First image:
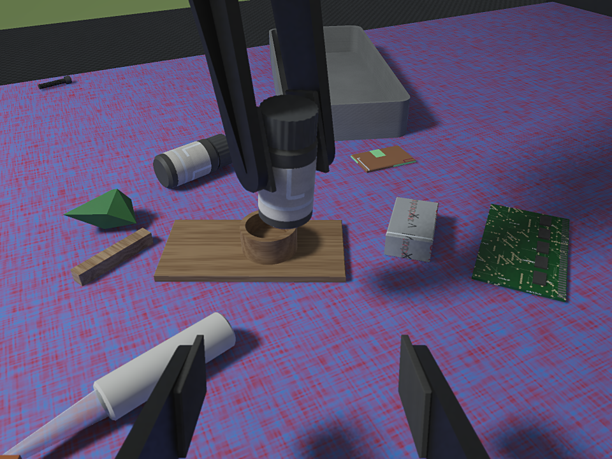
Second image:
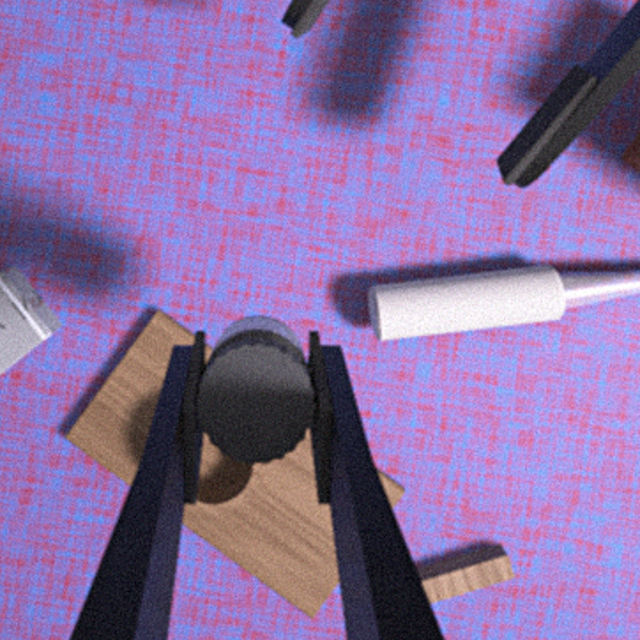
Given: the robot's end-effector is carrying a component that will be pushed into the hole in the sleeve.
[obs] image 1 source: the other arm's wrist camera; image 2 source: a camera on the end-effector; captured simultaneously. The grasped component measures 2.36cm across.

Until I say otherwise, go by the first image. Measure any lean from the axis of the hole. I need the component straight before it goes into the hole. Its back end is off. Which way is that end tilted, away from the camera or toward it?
Toward the camera.

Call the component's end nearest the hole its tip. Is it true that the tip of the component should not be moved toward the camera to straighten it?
No

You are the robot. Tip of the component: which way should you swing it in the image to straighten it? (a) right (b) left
a

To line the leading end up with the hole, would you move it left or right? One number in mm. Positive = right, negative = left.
-8.5

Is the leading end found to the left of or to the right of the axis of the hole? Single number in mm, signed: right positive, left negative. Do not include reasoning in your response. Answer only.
8.5

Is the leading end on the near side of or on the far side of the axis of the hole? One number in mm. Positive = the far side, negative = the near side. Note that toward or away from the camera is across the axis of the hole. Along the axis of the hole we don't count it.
-41.1

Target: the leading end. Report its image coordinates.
(285,215)

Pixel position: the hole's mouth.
(268,224)

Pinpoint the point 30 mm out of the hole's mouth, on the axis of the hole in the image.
(265,176)

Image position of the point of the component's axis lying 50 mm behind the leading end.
(288,111)

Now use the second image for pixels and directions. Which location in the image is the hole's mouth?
(212,463)

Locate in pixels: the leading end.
(258,360)

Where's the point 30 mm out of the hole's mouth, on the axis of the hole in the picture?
(205,507)

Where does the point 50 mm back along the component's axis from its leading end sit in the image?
(255,402)

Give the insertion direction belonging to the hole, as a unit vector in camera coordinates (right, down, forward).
[0.00, 0.00, 1.00]

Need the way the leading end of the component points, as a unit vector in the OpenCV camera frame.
[0.01, 0.08, 1.00]

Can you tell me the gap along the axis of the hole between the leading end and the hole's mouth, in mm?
33.4 mm

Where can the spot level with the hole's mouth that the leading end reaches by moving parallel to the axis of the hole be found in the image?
(258,333)

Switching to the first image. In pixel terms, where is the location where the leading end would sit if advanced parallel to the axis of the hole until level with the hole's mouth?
(287,273)

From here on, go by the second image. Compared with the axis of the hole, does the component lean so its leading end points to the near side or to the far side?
far side
